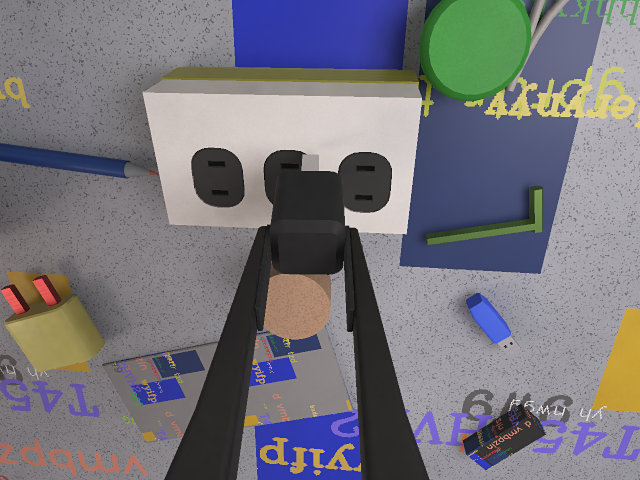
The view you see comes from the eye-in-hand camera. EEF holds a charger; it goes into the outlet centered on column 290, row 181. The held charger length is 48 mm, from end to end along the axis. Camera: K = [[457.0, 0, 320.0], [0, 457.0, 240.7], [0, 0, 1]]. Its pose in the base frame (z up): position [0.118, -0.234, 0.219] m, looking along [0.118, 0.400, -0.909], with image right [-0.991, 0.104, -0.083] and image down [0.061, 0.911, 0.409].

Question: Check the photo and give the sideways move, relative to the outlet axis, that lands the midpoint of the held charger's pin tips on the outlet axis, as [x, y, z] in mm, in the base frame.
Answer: [9.4, 5.2, -0.9]
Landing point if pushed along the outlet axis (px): (311, 167)
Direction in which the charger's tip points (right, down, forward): [0.01, -0.66, 0.75]
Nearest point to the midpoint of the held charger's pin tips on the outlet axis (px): (289, 184)
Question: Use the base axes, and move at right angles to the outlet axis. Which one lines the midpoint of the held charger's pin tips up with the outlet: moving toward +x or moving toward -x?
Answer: +x
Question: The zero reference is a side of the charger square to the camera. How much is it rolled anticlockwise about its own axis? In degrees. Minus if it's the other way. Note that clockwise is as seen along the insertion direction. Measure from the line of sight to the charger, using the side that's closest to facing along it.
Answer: 2
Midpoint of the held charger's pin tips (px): (310, 170)
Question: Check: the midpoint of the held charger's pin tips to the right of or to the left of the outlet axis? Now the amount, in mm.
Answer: Right, 7 mm
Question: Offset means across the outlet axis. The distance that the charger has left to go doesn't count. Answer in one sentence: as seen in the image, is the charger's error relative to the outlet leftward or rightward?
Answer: Its error is rightward.
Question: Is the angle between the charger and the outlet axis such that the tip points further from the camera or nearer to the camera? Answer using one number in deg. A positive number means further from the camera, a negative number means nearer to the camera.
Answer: -7
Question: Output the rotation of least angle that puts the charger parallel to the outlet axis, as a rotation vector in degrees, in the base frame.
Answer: [9, 3, -1]
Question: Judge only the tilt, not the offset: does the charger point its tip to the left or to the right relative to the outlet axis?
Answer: Left
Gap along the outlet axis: 3 mm
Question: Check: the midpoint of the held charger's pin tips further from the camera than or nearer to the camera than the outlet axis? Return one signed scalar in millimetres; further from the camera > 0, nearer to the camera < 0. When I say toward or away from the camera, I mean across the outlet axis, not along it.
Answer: -9
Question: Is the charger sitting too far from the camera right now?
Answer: No
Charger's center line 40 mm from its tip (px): (308, 237)
